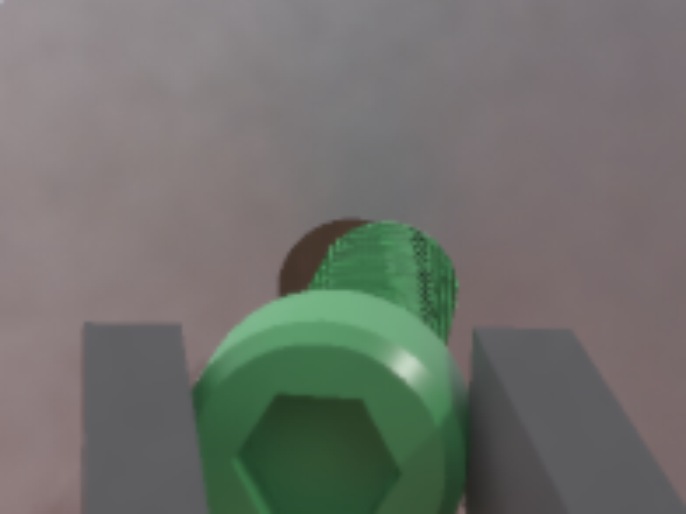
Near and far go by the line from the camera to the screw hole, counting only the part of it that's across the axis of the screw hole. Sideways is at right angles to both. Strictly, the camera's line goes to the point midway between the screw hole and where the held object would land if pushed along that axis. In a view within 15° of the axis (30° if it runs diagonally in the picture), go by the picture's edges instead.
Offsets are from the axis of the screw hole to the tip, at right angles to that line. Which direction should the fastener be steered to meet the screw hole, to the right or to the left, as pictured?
It should be steered to the left.

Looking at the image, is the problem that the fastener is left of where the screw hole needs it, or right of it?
It's right of it.

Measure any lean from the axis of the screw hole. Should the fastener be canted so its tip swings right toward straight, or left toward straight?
Left

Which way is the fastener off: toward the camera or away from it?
Toward the camera, 0.8 mm.

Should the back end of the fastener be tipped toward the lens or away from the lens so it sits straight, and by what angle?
Away from the lens, 8°

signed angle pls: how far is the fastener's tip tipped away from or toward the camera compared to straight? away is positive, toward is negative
+8°

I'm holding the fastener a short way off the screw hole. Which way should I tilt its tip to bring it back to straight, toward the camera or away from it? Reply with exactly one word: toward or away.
toward
